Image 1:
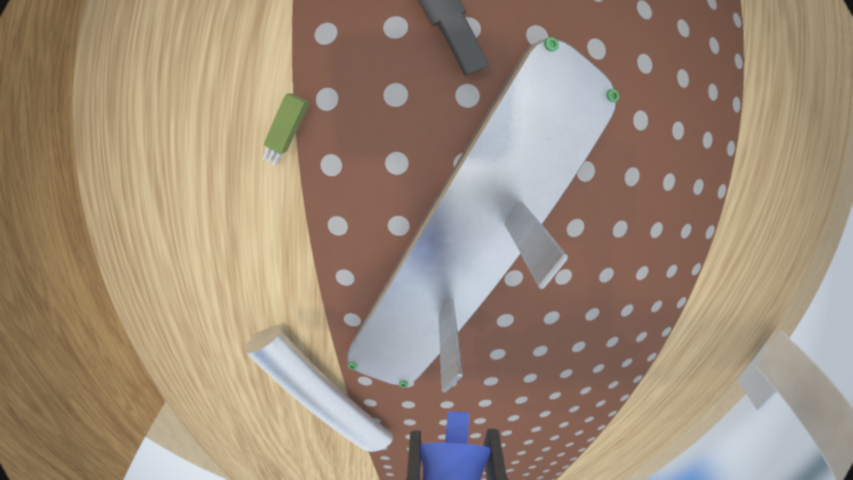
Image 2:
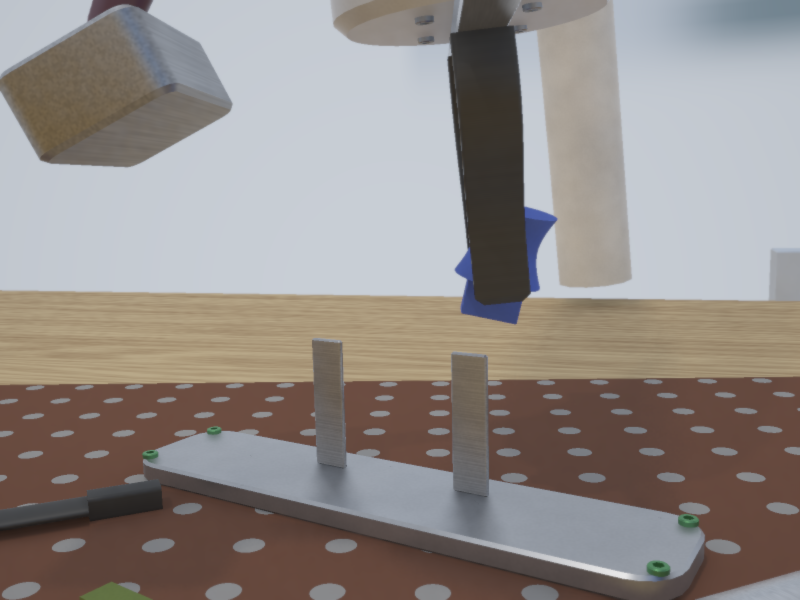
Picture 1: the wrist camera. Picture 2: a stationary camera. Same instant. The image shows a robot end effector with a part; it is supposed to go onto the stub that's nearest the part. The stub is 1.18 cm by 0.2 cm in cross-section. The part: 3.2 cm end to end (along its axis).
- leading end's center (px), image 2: (488, 316)
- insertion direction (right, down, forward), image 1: [0.00, -0.44, 0.90]
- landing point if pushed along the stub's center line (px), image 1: (455, 393)
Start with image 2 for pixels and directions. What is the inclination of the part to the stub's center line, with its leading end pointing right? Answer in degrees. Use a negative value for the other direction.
-13
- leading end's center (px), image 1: (457, 418)
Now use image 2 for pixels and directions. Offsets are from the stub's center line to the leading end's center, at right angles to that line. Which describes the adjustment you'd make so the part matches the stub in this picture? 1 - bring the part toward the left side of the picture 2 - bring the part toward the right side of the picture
1
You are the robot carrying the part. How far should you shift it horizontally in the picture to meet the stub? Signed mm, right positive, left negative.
-5.6 mm
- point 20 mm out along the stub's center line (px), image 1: (455, 435)
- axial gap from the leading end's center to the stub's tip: 10.7 mm
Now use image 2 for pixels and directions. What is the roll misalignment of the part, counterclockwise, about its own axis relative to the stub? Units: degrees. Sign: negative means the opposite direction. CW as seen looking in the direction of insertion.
30
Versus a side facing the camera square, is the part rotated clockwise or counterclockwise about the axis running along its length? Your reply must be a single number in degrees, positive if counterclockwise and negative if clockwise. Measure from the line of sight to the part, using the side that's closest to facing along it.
7
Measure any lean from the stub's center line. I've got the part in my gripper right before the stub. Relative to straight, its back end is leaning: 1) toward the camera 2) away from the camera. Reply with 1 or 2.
1
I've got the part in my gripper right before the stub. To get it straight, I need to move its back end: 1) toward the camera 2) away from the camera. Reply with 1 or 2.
2
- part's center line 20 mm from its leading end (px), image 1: (452, 475)
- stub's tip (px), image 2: (469, 353)
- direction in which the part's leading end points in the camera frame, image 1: [0.12, -0.63, 0.77]
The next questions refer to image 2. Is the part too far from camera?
Yes
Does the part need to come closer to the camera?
Yes.
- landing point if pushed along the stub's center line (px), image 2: (488, 352)
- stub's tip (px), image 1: (452, 384)
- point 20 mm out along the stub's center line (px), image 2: (468, 285)
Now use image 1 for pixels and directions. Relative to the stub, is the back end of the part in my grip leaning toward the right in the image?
No
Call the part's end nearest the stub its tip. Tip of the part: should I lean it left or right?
Left.
